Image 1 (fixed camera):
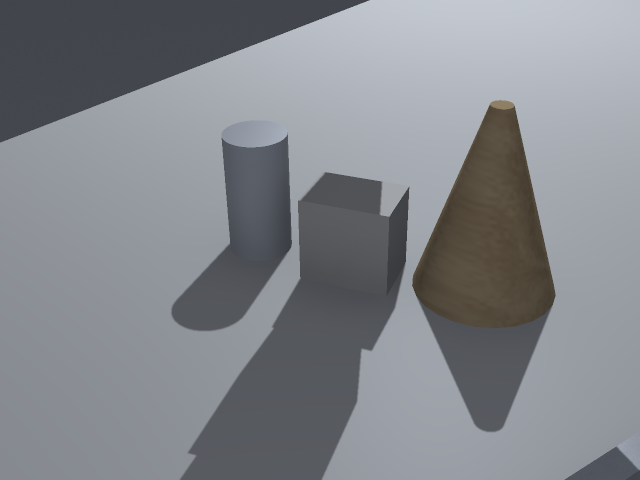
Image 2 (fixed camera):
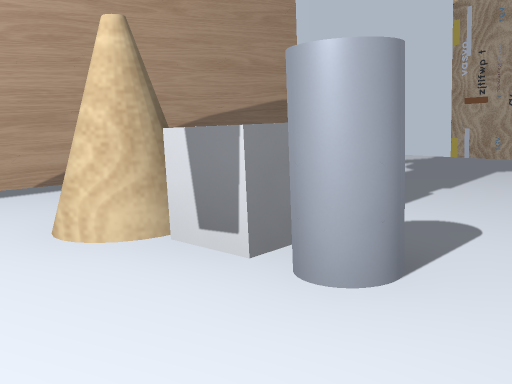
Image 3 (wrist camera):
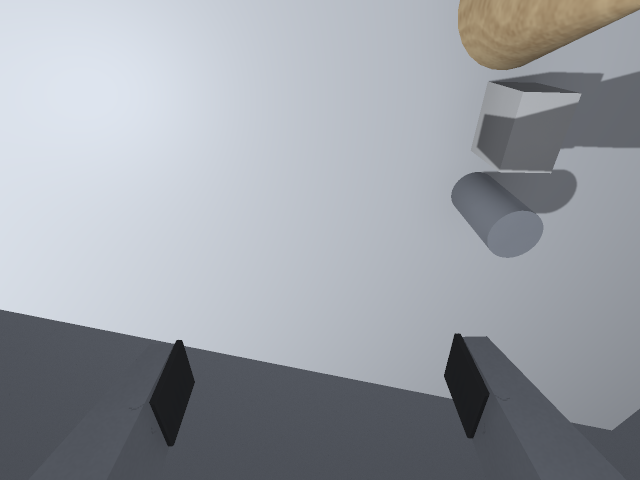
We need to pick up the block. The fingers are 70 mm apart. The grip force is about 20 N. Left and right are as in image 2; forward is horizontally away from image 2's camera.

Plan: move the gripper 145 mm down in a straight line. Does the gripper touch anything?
No
